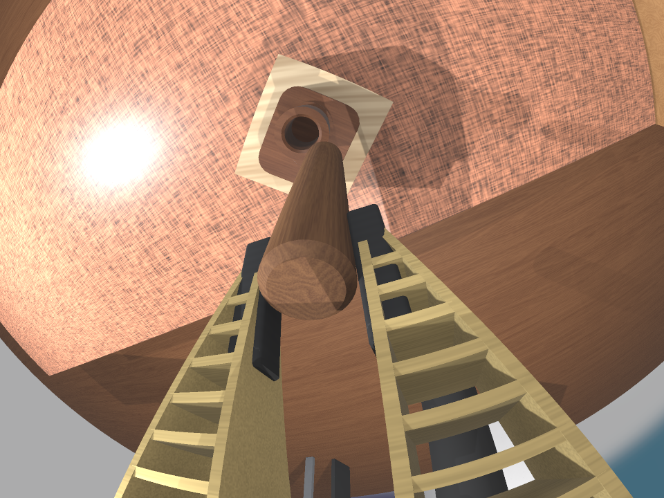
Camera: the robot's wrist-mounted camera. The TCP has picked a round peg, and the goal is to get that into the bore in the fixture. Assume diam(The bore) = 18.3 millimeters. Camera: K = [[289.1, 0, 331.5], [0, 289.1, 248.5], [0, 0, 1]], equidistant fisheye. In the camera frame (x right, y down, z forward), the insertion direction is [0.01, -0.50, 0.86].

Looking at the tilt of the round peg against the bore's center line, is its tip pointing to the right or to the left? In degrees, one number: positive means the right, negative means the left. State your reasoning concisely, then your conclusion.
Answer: Tip at (324, 158)
50 mm back along its center line: (319, 190)
If it were straight, that would be at (319, 190)
The difference has a component of 0.0 px to the left
At about 3.08 px/mm, that's 0.0 / 3.08 = 0.0 mm
Its rear end leans asin(0.0 / 50) = 0° that way
=> 0
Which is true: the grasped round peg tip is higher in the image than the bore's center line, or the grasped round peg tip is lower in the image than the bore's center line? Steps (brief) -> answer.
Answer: Tip at (324, 158), bore at (301, 133)
Gap along the axis ≈ 13.4 mm
Pushed straight in, it lands at (324, 152)
Its miss has a component of 19.5 px toward the bottom of the picture
Scale that way ≈ 1.84 px/mm
Offset = 19.5 / 1.84 = 10.6 mm
=> lower
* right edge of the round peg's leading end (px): (338, 158)
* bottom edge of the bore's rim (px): (301, 150)
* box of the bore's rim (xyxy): [284, 116, 318, 150]
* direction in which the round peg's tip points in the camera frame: [0.01, -0.50, 0.86]
